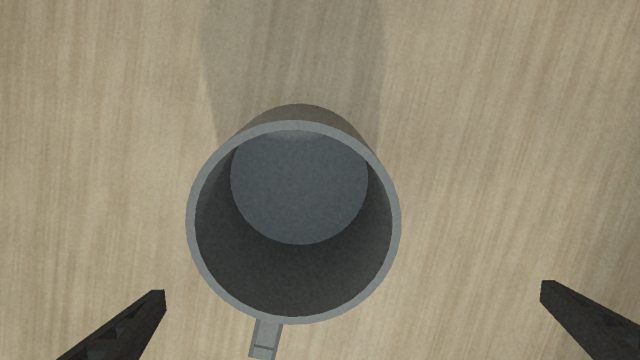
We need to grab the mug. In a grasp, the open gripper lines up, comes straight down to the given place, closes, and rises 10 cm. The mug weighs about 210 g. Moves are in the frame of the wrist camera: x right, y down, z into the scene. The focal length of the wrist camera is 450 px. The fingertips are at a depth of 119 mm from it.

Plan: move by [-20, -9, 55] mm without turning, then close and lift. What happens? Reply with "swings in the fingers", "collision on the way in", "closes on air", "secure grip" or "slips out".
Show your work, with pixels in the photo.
Open fingertips: [163, 239] and [419, 233]
Their height above the table: 77 mm
Way in: clear.
The fingers overlap it by 3 mm from their tips.
Width at the pads: 80 mm
Once gripped, the pads press on it head-on.
Weight: about 210 g
Center of mass: [294, 206], 5 mm horizontally from the middle of where it's gripped
The pads can hold that.
Answer: secure grip
